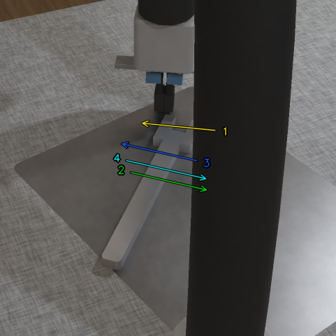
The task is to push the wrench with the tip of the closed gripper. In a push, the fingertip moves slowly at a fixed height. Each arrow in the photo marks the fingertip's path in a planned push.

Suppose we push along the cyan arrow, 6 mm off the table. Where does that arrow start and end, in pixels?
From (126, 160) to (205, 178)

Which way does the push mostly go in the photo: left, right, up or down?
right

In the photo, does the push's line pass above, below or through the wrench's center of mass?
Above it

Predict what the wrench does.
It slides, and turns clockwise by about 30° (seen from above).
